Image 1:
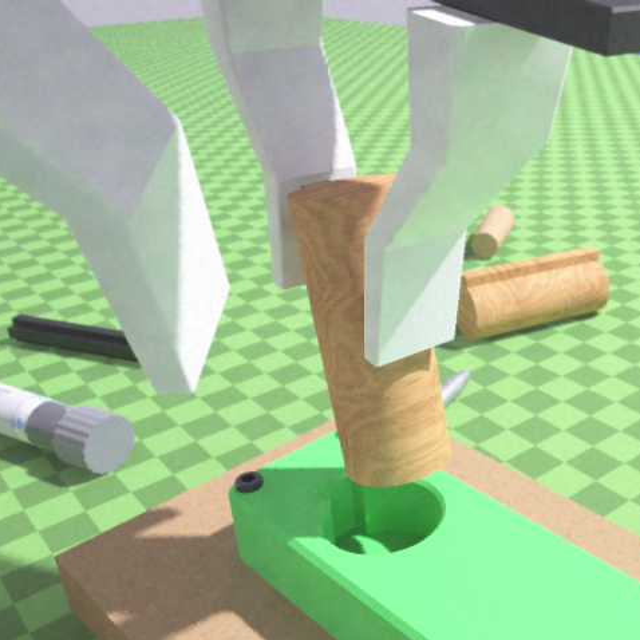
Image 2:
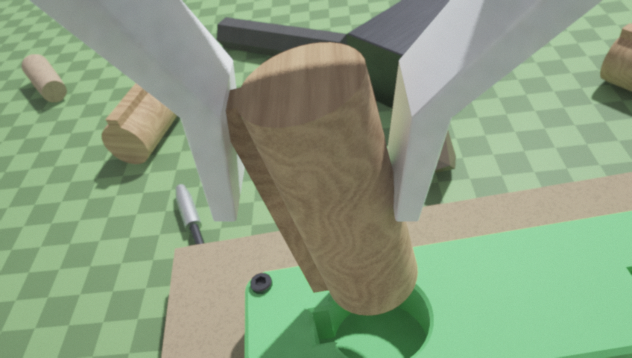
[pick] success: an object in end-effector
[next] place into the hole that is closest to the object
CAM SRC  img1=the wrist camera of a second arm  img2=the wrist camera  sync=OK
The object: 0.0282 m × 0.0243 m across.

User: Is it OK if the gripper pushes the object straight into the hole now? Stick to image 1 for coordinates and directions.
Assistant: Not yet. Tilt the object's rear end 5° right and 7° to the near side, pivoting on its tip. Twist it 6° counterclockwise, as seen from its rear end. Move the object 5.0 mm left and 3.7 mm to the near side. Then push it straight in.

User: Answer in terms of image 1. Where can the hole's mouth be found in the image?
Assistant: (381, 511)

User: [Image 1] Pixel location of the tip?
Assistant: (398, 459)

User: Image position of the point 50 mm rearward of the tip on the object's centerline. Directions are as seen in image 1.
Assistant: (358, 247)

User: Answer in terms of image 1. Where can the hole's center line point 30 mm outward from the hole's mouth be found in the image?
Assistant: (370, 397)

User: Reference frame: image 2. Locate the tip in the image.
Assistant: (371, 273)

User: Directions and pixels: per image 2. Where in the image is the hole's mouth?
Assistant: (377, 315)

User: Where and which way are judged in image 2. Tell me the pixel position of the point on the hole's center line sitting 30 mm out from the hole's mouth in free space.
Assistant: (372, 248)

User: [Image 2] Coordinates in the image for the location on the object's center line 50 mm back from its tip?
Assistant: (319, 134)

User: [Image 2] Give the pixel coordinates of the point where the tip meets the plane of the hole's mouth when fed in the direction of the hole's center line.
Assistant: (373, 296)

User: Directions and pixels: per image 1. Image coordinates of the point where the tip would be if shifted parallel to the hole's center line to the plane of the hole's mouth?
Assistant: (401, 498)
